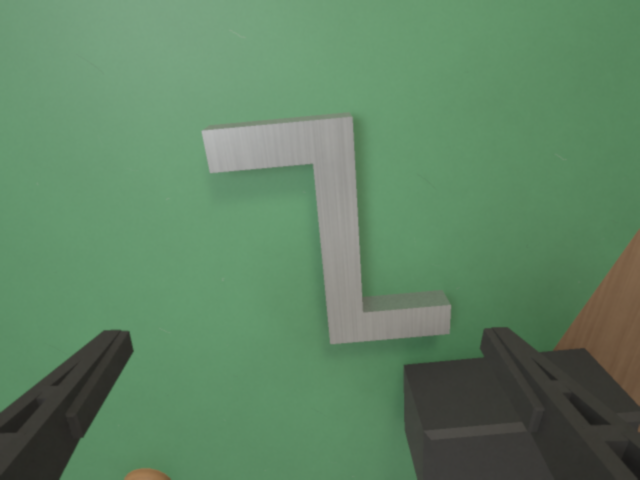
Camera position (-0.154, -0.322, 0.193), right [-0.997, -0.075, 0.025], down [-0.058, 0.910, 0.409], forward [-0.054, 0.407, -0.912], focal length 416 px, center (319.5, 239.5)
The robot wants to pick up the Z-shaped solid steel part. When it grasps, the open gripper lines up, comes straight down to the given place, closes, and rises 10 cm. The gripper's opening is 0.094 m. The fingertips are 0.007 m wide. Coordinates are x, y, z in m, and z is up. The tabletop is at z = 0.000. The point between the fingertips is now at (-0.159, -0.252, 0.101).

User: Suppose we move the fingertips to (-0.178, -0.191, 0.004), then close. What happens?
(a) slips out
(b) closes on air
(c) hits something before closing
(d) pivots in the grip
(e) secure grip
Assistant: c
